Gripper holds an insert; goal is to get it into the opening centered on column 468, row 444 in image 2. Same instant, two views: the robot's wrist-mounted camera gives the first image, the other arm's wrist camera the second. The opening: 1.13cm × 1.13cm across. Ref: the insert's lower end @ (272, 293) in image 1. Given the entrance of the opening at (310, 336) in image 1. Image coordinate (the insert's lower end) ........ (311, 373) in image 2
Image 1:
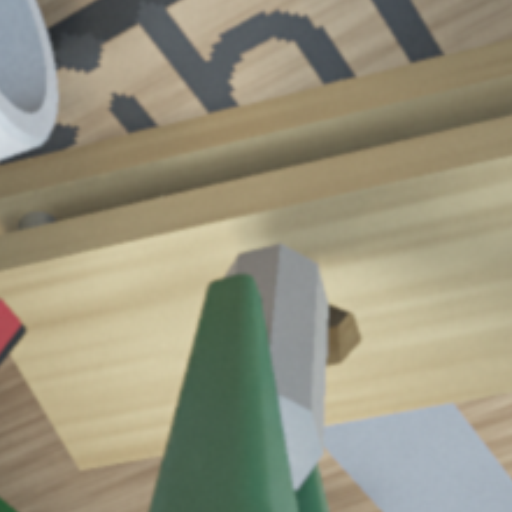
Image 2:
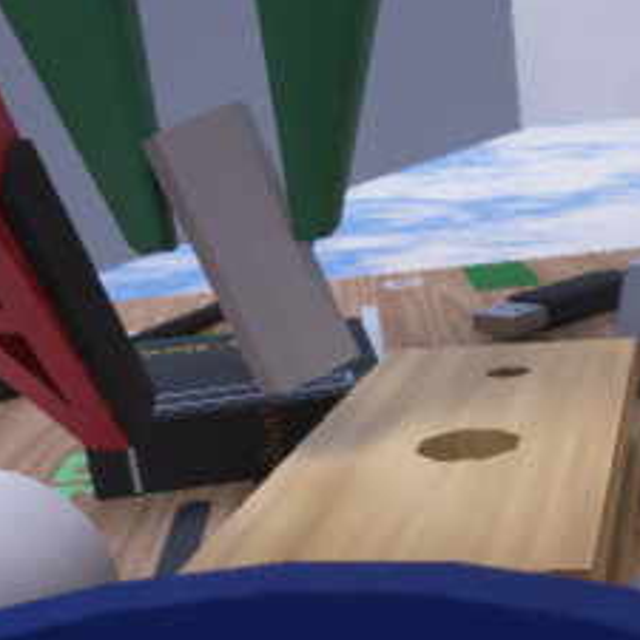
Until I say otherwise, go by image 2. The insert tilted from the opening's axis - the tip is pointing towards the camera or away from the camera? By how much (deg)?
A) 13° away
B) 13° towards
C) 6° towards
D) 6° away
C
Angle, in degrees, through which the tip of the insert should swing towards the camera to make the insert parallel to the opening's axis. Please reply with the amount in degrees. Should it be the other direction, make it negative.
-6
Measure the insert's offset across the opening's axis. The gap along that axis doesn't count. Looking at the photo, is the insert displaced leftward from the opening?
Yes
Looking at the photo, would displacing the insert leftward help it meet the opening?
No
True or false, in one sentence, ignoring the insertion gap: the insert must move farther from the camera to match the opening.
False, it must not move farther from the camera.
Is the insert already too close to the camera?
No
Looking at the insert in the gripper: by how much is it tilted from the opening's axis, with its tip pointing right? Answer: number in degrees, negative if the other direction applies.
+17
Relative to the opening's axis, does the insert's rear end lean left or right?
Left
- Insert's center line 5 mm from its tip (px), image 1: (270, 316)
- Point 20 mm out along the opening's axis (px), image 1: (317, 471)
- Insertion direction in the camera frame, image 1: [0.04, -0.76, 0.64]
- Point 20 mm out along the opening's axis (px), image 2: (450, 264)
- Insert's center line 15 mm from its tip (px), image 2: (251, 246)
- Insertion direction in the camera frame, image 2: [0.08, 0.93, 0.36]
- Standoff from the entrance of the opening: 9 mm
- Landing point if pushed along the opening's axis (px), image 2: (322, 450)
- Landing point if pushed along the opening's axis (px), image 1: (271, 235)
